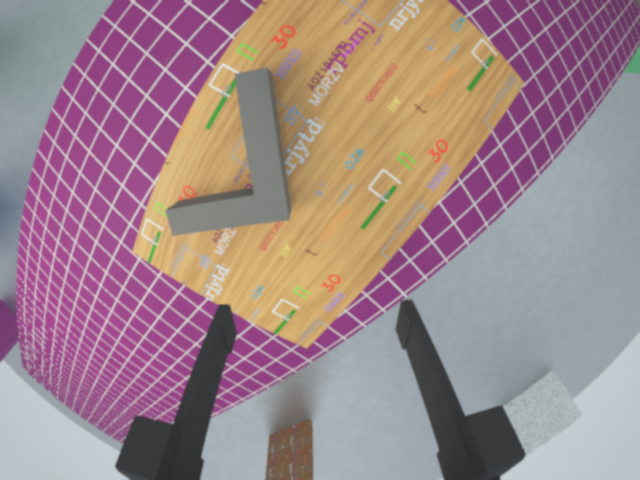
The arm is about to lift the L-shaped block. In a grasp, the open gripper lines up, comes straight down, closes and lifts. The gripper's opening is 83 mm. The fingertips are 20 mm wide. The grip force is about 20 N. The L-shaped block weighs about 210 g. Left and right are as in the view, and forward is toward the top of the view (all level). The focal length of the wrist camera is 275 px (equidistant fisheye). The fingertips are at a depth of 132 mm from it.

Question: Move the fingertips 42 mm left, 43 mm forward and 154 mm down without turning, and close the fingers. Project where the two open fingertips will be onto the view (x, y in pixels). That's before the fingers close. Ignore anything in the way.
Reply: [227, 174] and [312, 170]

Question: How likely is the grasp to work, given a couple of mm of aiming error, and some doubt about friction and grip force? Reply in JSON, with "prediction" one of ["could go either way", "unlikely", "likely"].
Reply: {"prediction": "likely"}

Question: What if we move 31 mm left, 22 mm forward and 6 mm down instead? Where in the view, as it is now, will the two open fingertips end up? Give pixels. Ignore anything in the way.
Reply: [173, 274] and [338, 274]

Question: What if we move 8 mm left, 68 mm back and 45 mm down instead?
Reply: [252, 346] and [359, 344]
